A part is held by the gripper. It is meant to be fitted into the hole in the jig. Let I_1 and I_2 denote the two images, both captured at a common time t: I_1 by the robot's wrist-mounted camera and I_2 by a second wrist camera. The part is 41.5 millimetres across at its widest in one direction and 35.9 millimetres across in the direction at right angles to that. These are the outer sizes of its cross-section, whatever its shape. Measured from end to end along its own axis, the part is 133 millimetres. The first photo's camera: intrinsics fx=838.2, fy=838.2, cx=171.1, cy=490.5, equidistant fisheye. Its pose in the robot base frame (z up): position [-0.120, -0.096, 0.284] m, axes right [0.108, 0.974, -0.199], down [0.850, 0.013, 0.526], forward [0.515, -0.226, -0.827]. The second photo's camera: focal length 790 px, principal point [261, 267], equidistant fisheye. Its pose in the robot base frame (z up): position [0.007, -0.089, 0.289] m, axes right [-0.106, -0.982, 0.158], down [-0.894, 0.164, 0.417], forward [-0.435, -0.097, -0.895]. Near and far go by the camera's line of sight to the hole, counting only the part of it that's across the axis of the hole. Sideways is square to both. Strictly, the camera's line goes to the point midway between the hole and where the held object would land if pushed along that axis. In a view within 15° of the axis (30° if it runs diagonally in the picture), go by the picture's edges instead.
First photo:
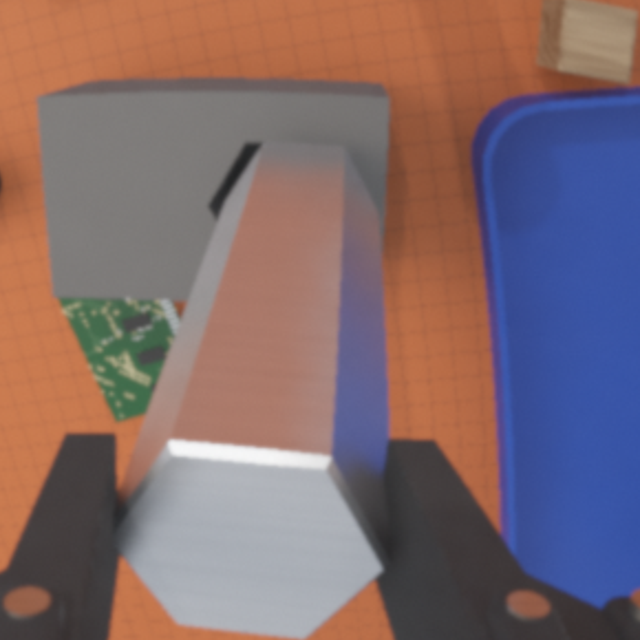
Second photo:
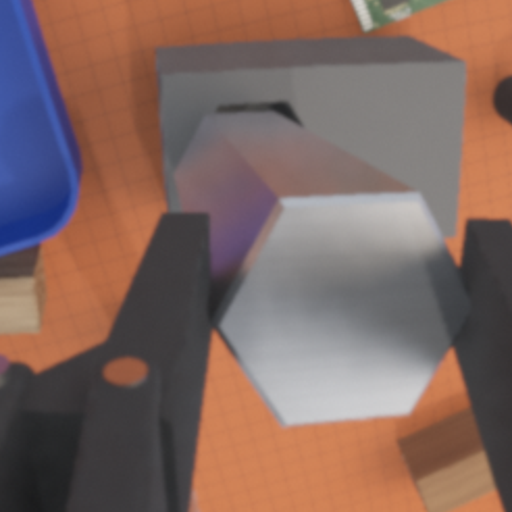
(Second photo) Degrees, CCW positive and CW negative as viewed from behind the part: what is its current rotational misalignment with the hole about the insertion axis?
-2°
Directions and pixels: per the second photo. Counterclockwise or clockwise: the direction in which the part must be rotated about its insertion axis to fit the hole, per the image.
counterclockwise
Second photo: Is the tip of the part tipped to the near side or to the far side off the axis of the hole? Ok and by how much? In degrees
8° to the far side
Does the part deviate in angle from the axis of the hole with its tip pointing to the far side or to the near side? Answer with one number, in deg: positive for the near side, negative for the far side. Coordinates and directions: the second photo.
-8
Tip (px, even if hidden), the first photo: [302, 204]
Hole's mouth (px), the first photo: [284, 208]
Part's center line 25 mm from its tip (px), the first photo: [296, 240]
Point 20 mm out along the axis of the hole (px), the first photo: [278, 225]
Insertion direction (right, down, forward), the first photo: [0.20, -0.53, 0.83]
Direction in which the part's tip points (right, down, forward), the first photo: [0.19, -0.65, 0.74]
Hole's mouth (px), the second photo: [255, 160]
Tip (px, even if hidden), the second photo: [240, 170]
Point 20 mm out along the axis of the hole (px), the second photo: [265, 180]
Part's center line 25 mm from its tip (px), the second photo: [251, 184]
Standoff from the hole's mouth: 2.7 mm
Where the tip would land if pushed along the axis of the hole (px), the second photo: [239, 167]
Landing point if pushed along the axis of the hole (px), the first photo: [302, 202]
